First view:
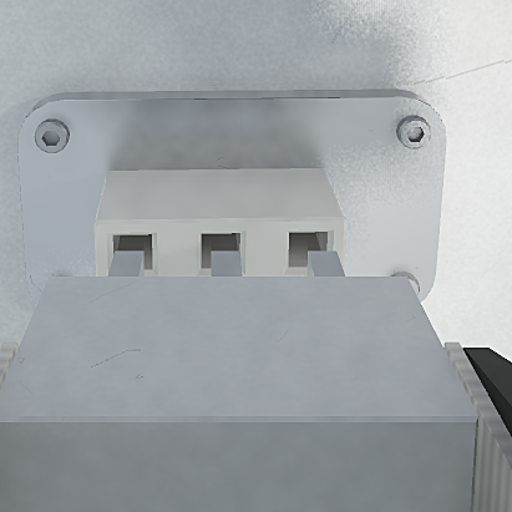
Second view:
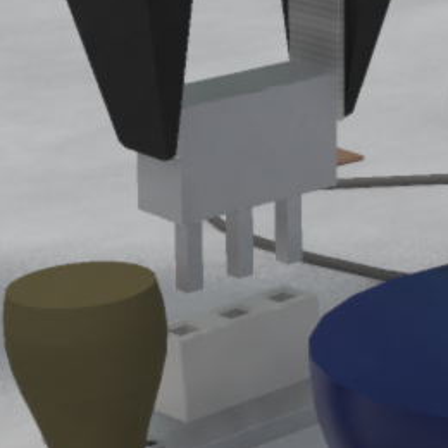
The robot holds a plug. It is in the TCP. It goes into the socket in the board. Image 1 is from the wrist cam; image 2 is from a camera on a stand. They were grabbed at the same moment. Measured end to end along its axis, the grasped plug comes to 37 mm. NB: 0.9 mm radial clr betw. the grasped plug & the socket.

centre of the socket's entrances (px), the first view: [220, 253]
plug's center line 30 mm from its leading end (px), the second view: [237, 119]
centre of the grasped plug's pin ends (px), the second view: [240, 274]
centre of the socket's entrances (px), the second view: [233, 310]
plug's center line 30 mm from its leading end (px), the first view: [231, 431]
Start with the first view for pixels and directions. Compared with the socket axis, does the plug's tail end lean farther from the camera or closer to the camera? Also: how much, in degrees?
closer, 4°
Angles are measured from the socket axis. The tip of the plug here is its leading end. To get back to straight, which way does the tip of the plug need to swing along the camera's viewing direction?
Toward the camera
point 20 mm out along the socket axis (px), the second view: [224, 209]
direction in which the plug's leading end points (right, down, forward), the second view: [0.03, 0.96, 0.27]
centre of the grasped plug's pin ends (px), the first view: [225, 264]
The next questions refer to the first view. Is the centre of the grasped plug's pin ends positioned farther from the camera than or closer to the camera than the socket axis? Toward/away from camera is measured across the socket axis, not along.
closer
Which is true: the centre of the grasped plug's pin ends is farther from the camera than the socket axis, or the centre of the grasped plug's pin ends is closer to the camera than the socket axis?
closer
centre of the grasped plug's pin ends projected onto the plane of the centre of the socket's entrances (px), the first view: [222, 232]
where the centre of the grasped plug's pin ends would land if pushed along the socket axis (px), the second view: [243, 314]
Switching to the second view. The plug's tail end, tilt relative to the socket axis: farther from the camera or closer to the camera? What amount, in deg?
closer, 2°
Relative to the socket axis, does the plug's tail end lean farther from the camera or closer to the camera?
closer
